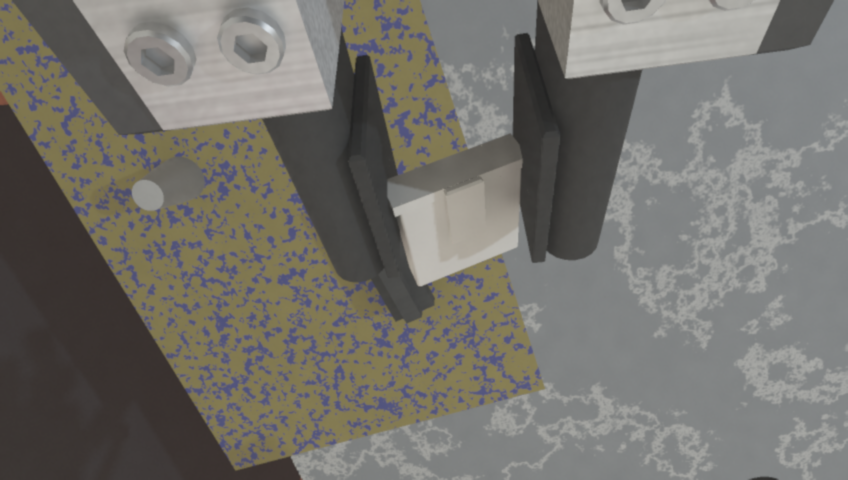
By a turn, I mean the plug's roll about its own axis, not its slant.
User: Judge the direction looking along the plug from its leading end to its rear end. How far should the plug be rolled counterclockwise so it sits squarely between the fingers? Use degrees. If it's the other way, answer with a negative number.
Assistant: 19
